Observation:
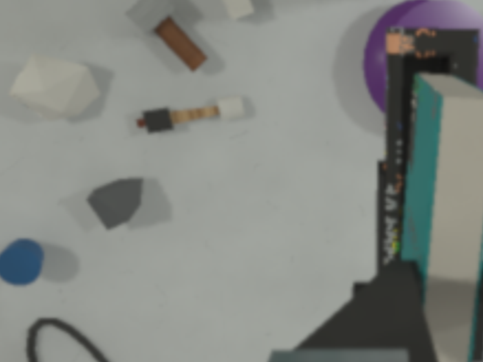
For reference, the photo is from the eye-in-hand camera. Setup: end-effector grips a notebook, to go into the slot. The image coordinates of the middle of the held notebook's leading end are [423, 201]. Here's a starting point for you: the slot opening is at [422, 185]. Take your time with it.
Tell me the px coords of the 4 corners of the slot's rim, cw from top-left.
[402, 56], [450, 56], [440, 298], [398, 297]

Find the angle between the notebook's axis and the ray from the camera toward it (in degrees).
14°

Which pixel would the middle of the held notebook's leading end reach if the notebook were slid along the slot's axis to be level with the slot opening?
[422, 195]

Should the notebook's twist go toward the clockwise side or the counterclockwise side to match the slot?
counterclockwise

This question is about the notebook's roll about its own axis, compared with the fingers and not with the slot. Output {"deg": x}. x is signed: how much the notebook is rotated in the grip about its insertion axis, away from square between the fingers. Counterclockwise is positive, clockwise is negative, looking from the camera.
{"deg": -3}

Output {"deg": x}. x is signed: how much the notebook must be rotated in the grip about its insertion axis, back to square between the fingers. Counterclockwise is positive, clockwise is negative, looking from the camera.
{"deg": 3}

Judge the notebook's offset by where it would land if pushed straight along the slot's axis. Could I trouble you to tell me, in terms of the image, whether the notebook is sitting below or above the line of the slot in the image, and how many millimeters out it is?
Below, 3.8 mm

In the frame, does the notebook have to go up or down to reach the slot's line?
It has to go up in the frame.

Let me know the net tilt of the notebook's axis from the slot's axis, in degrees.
0°
